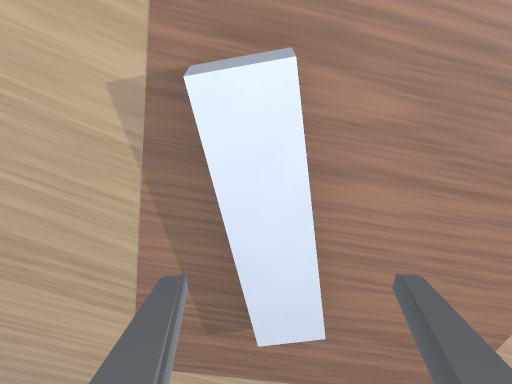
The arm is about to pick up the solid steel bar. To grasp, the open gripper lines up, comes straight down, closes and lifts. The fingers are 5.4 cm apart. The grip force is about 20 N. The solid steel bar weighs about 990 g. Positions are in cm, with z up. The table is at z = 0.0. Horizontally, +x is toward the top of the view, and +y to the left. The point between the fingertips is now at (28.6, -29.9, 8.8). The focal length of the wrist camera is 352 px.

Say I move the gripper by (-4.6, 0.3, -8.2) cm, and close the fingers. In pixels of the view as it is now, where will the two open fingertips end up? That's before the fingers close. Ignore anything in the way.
(214, 226) and (316, 225)

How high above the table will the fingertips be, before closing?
0.6 cm

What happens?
It's held firmly, and lifts cleanly.

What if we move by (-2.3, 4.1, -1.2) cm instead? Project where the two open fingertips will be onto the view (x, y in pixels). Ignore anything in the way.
(71, 303) and (239, 303)
